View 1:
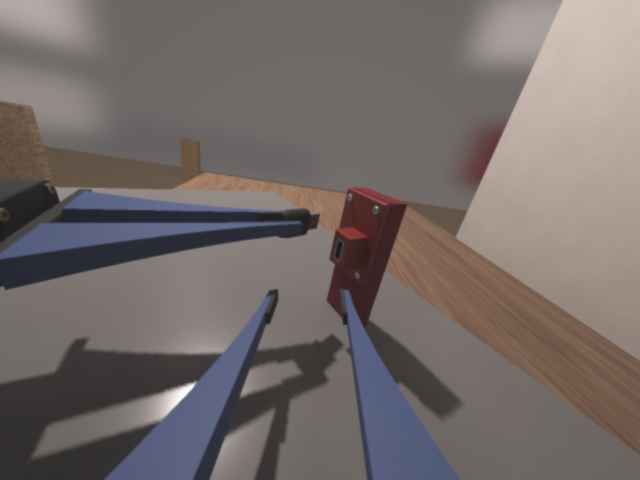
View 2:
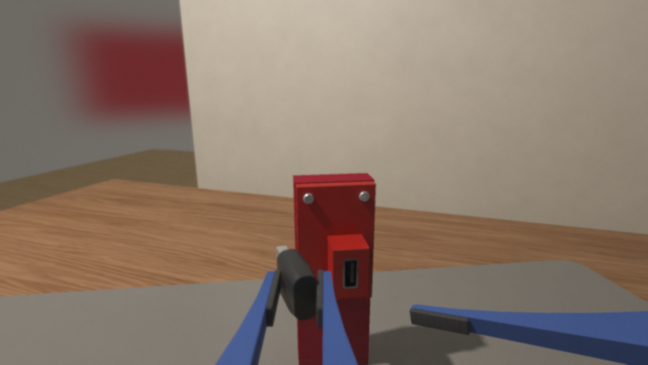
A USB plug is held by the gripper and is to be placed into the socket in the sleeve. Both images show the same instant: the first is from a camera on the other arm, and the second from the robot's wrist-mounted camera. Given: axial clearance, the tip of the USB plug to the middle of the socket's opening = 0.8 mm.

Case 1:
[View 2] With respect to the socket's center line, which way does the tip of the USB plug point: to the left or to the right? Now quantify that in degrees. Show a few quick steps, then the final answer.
Tip at (281, 259)
30 mm back along its center line: (302, 293)
If it were straight, that would be at (282, 299)
The difference has a component of 20.6 px to the right
At about 2.93 px/mm, that's 20.6 / 2.93 = 7.0 mm
Its rear end leans asin(7.0 / 30) = 13° that way, so its tip points to the left
Final answer: 13° left
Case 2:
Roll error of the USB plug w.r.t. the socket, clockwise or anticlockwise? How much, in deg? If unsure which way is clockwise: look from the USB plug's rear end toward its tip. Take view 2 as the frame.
0°
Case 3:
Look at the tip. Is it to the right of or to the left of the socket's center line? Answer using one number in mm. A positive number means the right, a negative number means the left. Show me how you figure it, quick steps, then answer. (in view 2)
Tip at (281, 259), socket at (350, 273)
Gap along the axis ≈ 0.8 mm
Pushed straight in, it lands at (281, 258)
Its miss has a component of 64.1 px to the left
Scale that way ≈ 2.34 px/mm
Offset = 64.1 / 2.34 = 27.4 mm
Final answer: -27.4
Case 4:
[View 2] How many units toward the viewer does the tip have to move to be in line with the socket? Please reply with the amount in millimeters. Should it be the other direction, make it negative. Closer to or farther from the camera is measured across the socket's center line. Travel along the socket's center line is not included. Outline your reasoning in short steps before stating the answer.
View 2: tip at (281, 259), socket at (350, 273)
View 1: tip at (316, 220), socket at (338, 250)
Let g be the gap along the axis, d the offset away from view 2's camera, and s the offset to the right in view 2
s ≈ -27.4 mm
In view 2 it looks -15.7 mm out along the axis: 0.51 g + 0.85 d + 0.14 s = -15.7
In view 1 it looks 12.7 mm out along the axis: 0.79 g + 0.23 d - 0.56 s = 12.7
Solving: g = 0.9 mm, d = -14.5 mm
Final answer: -14.5
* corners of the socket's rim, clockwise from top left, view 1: (338, 239), (343, 243), (339, 260), (334, 256)
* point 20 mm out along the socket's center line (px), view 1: (313, 253)
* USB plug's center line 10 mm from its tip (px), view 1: (306, 221)
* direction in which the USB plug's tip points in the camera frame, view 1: [0.68, -0.15, 0.72]
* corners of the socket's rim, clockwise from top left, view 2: (344, 260), (356, 260), (356, 286), (344, 287)
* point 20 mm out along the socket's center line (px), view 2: (360, 299)
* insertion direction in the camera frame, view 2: [-0.11, -0.27, 0.96]
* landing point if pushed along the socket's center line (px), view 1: (317, 220)
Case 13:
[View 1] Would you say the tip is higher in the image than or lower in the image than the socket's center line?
higher
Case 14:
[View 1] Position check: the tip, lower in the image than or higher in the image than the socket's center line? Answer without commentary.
higher
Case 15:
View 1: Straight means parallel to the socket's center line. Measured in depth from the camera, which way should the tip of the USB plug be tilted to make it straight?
Toward the camera
